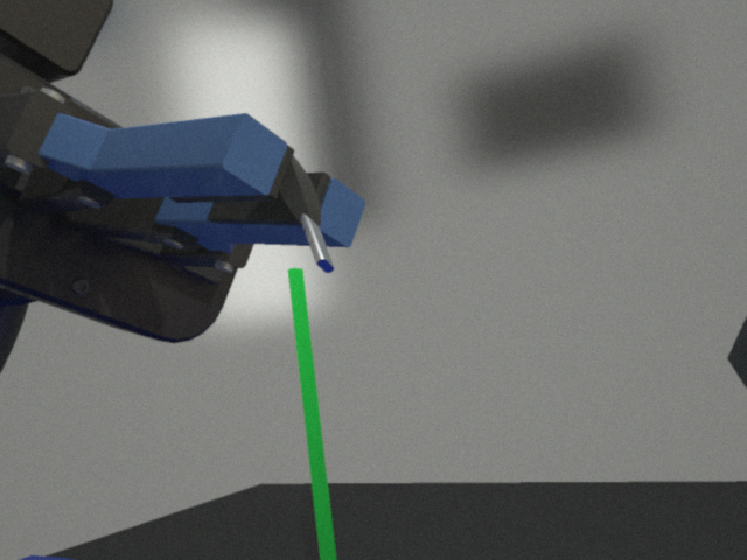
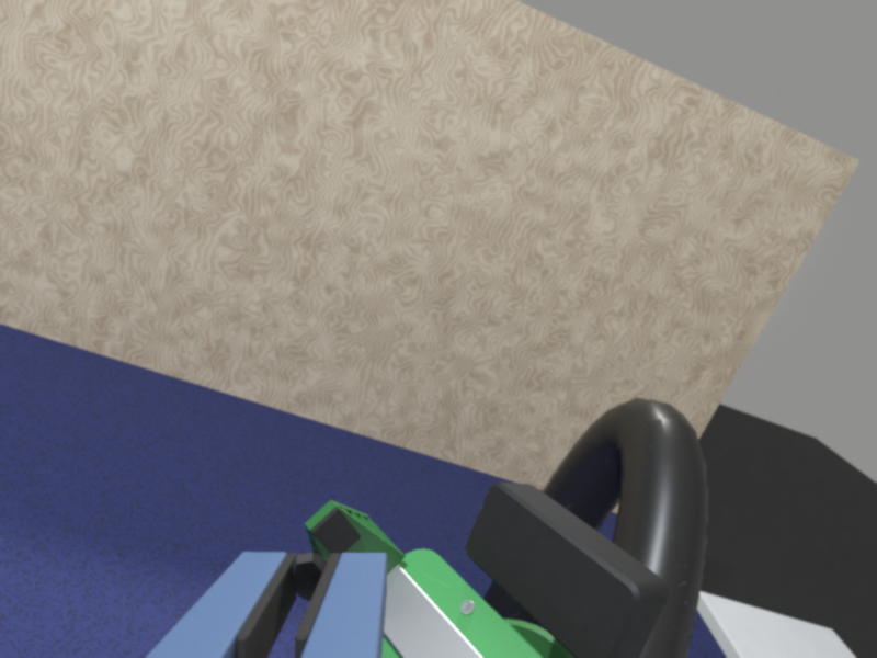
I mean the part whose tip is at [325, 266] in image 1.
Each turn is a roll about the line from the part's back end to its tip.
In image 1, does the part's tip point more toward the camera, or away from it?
toward

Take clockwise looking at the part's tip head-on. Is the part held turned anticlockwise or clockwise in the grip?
clockwise

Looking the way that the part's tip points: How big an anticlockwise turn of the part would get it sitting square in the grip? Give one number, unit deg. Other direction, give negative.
-10
